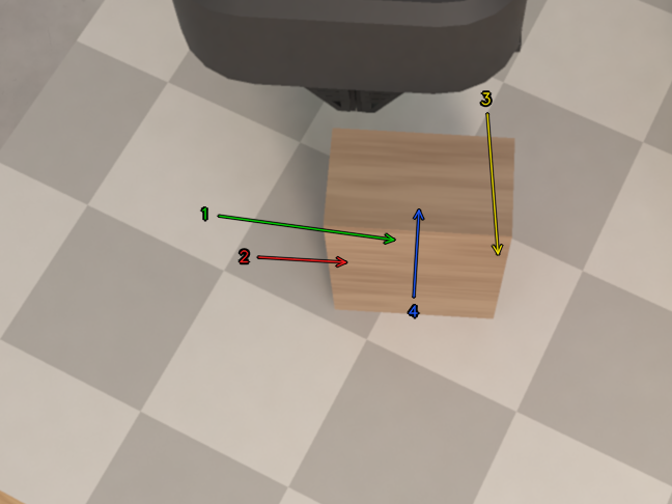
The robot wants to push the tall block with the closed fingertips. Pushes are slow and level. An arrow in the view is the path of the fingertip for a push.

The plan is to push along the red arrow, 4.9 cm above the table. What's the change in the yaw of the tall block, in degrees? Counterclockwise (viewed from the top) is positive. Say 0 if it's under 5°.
21
